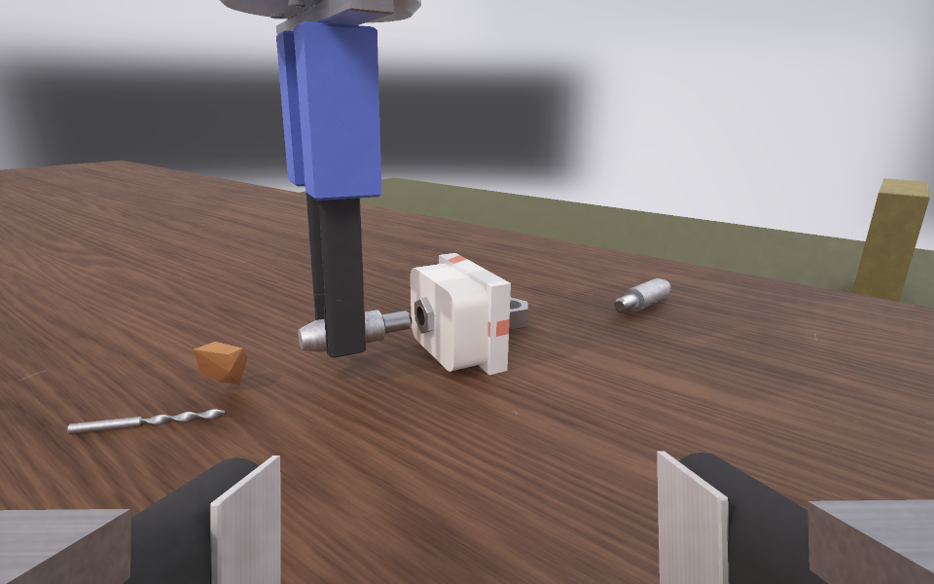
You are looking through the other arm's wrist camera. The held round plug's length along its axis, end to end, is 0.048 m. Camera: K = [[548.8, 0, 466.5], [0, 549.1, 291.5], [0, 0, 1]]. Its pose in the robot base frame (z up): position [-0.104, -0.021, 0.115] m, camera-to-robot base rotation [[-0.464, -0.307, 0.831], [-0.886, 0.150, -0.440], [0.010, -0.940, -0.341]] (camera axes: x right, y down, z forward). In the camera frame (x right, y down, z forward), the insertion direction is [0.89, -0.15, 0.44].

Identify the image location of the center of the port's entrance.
(420, 316)

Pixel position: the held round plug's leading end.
(409, 319)

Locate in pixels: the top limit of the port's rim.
(418, 306)

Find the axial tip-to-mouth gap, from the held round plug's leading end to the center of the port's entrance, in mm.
5.3

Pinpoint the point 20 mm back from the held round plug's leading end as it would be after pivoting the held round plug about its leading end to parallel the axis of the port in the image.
(366, 327)

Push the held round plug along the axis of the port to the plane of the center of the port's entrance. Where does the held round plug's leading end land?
(420, 317)

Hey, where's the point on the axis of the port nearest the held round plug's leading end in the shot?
(409, 318)

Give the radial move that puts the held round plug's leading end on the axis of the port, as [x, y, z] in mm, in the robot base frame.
[-0.3, 0.0, 0.7]

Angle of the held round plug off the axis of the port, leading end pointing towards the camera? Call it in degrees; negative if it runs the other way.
-0.5

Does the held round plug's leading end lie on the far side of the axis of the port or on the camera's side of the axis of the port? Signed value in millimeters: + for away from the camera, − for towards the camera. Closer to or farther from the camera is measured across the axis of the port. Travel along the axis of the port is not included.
0.6

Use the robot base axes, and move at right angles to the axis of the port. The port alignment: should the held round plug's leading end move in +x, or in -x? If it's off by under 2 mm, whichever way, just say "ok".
ok

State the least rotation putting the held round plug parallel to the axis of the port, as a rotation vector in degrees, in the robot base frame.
[0, 0, -1]
